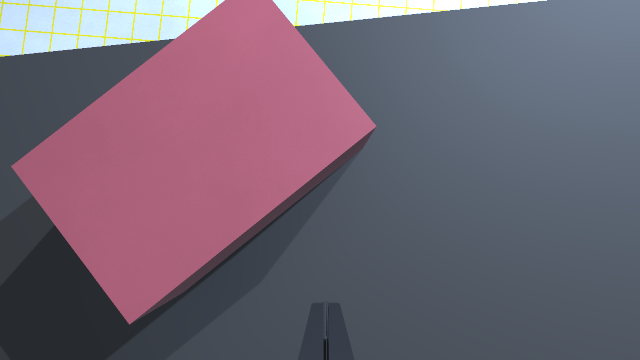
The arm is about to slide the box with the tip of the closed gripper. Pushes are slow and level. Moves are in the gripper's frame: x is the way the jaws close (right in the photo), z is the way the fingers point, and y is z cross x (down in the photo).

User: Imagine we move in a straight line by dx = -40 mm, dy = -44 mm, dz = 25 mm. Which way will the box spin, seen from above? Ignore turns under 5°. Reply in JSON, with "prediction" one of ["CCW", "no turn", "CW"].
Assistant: {"prediction": "no turn"}
